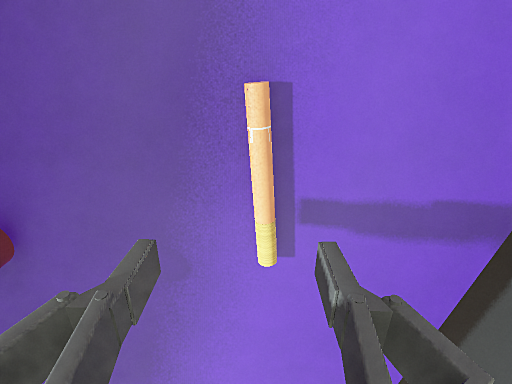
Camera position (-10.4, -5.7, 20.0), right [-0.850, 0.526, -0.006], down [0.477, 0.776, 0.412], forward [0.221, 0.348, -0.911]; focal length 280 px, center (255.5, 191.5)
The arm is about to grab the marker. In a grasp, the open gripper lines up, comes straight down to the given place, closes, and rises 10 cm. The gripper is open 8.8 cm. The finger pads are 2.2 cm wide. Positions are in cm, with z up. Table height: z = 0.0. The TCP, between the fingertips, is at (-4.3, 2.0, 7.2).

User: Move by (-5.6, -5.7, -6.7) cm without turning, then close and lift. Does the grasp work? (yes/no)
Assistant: yes
